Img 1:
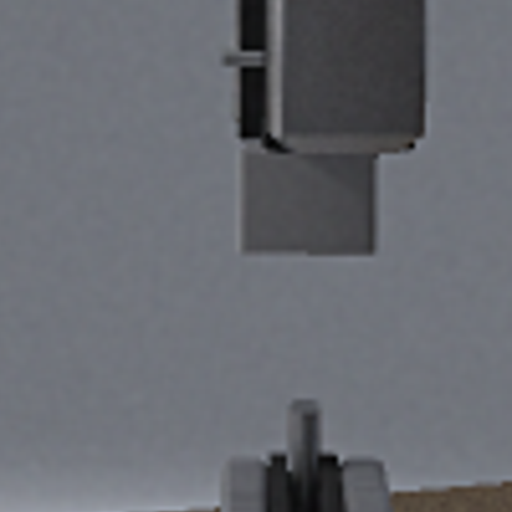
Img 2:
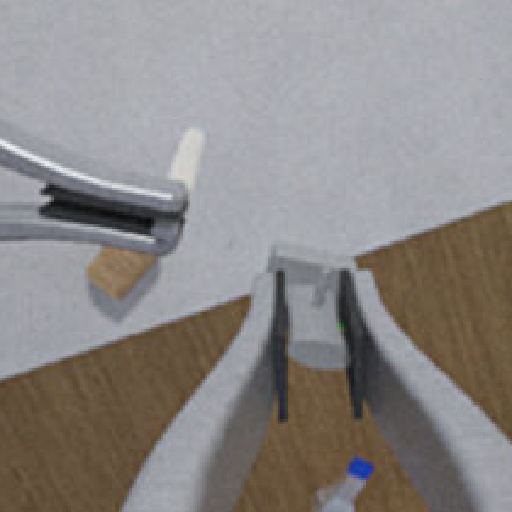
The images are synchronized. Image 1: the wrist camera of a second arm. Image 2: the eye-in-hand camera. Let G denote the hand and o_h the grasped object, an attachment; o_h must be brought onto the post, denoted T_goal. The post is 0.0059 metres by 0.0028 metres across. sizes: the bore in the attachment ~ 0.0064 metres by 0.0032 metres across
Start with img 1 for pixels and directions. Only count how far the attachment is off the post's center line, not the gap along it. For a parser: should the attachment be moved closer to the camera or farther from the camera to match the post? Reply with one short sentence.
It should be moved closer to the camera.
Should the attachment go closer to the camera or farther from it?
Closer
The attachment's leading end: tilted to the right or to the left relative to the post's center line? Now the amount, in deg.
0.0°
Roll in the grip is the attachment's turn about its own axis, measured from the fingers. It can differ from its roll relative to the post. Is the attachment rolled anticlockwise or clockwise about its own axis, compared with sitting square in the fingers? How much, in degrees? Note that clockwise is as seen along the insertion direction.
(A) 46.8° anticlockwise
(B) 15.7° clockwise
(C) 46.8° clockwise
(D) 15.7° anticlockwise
B
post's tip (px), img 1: (305, 405)
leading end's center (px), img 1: (308, 246)
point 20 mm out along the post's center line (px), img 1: (308, 191)
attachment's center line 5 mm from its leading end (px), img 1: (308, 200)
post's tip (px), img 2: (164, 234)
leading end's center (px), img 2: (306, 279)
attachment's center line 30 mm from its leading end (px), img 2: (316, 336)
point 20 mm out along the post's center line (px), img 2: (155, 263)
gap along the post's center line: 11.5 mm
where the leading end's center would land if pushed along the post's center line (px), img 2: (302, 262)
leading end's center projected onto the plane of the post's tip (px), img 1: (306, 350)
